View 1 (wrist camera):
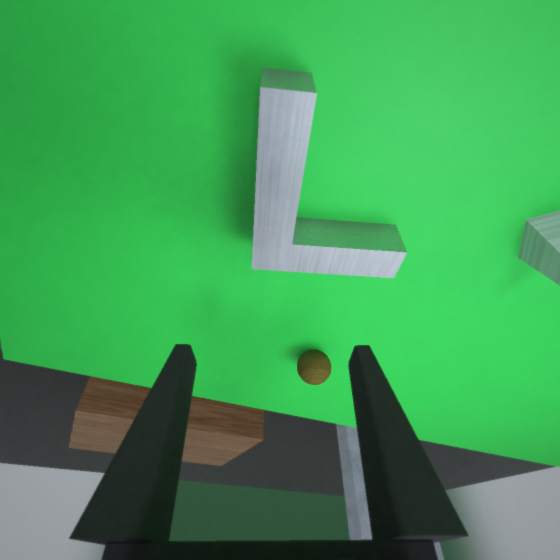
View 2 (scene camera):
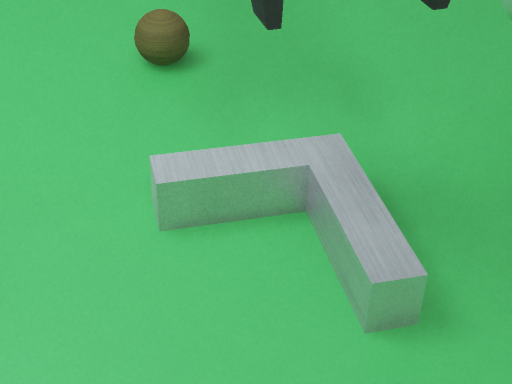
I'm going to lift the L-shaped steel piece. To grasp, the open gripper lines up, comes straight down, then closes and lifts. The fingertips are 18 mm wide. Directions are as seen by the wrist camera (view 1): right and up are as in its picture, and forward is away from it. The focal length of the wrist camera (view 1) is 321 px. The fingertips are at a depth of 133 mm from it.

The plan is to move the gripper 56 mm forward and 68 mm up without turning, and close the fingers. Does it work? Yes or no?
Yes

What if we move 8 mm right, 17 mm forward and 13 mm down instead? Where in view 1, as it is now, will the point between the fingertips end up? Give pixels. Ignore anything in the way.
(290, 373)

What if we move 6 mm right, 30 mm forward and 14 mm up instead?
(285, 311)
